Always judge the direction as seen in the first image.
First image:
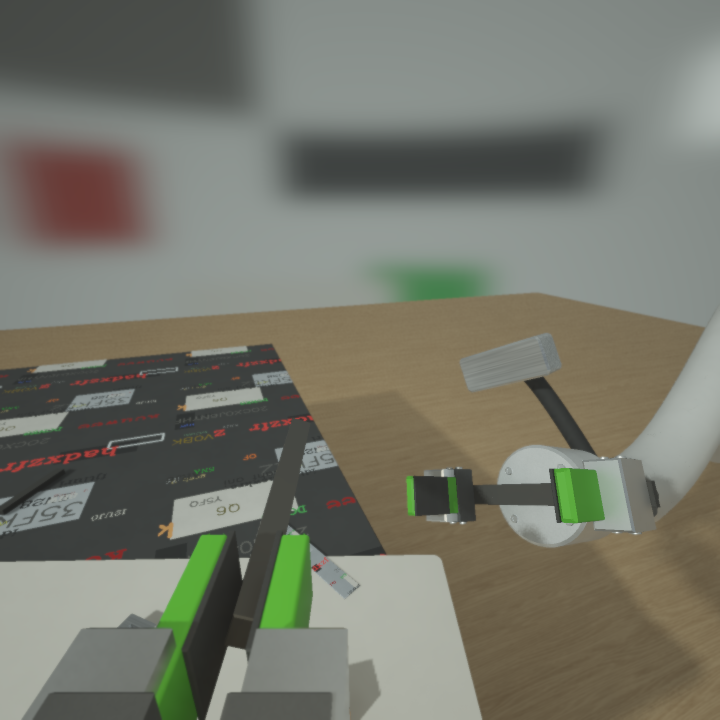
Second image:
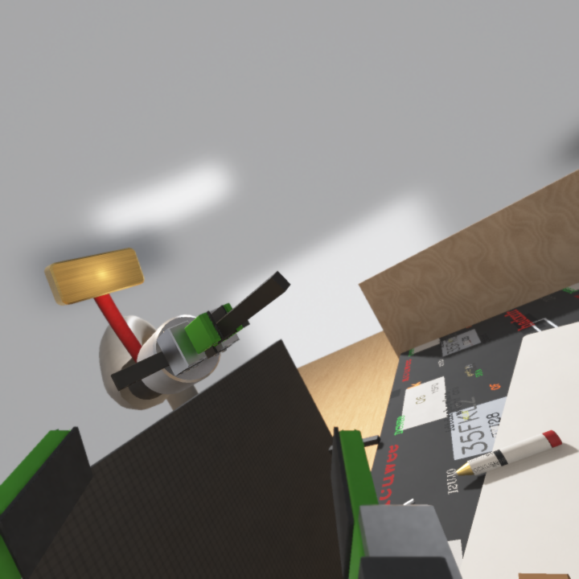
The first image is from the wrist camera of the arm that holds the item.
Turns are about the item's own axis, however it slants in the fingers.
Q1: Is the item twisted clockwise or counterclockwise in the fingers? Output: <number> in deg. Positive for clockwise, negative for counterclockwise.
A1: 19
